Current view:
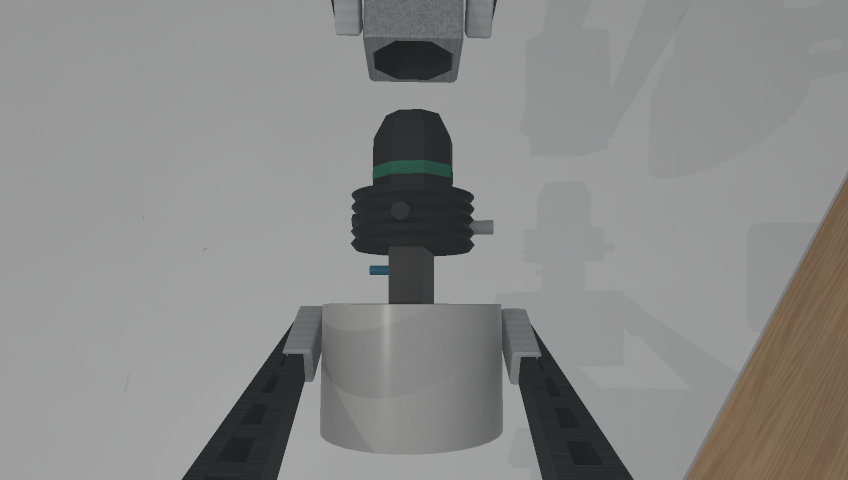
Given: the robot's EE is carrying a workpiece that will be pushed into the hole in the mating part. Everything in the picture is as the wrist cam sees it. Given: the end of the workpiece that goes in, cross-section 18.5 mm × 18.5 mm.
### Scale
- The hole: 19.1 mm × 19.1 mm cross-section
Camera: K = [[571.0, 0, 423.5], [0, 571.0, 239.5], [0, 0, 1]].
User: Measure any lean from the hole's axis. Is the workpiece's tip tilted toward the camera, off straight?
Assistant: Yes.

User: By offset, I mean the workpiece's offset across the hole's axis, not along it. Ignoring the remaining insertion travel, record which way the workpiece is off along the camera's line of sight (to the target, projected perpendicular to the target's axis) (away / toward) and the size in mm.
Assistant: Away, 4.4 mm

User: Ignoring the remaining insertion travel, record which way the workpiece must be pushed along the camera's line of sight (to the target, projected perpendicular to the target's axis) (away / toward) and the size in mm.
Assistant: Toward, 4.4 mm

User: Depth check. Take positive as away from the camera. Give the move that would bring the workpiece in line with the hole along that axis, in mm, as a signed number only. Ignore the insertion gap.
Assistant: -4.4
